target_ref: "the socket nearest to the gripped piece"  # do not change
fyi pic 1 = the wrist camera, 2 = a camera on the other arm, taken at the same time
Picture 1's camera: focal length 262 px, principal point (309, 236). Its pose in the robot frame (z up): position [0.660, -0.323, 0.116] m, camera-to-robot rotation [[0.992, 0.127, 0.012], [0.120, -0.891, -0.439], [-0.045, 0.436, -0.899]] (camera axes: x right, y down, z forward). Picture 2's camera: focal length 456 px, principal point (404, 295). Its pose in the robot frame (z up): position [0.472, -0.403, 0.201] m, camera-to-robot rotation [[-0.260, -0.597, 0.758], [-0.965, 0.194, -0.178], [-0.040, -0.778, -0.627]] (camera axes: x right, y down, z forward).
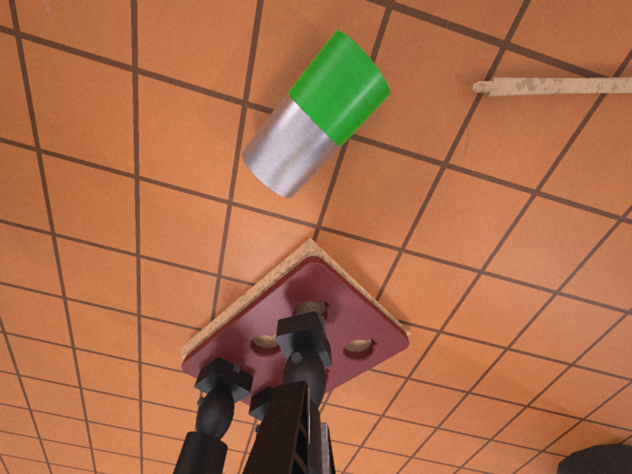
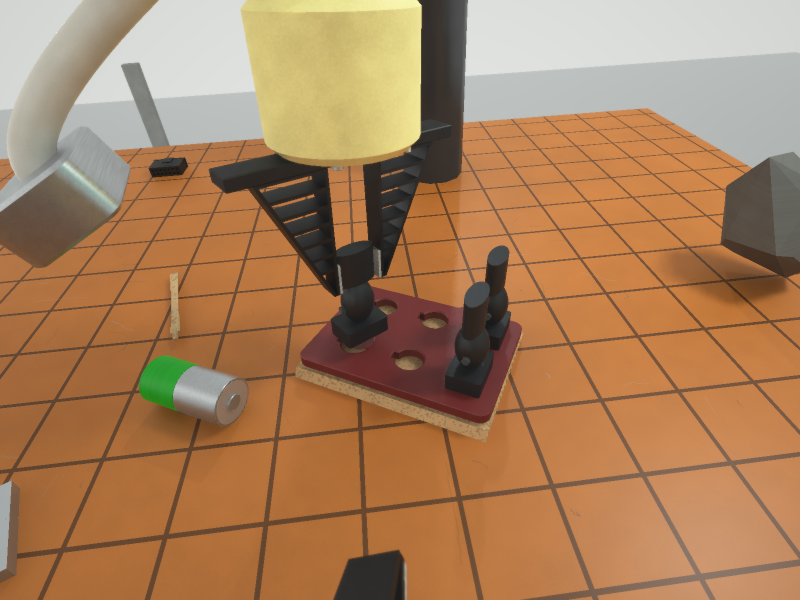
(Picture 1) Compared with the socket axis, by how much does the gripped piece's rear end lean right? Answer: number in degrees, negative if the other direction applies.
0
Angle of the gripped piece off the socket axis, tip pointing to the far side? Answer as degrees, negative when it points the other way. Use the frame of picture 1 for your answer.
0
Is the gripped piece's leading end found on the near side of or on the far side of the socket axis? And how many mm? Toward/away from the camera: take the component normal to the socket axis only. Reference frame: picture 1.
2.9 mm to the far side
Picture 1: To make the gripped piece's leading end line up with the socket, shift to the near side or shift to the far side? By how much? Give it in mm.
2.9 mm to the near side
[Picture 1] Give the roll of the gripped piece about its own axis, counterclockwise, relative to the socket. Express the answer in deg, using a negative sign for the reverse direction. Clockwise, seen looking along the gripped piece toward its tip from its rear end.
-27
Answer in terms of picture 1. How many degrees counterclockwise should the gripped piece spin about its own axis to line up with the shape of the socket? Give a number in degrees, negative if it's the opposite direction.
27
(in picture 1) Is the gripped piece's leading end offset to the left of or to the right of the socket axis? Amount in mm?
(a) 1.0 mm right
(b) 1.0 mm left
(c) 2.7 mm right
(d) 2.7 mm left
d
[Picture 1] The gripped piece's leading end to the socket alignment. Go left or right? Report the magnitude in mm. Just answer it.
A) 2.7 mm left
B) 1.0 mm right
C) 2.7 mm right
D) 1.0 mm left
C
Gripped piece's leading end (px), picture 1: (305, 322)
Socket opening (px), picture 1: (310, 314)
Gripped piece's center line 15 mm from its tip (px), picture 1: (305, 347)
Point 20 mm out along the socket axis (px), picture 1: (310, 348)
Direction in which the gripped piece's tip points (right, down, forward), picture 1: [-0.01, -0.48, 0.88]
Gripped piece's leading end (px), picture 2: (361, 341)
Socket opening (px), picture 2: (355, 342)
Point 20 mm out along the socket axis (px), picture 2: (352, 315)
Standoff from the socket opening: 2.3 mm
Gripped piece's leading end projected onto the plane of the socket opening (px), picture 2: (361, 344)
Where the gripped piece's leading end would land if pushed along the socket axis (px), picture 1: (305, 318)
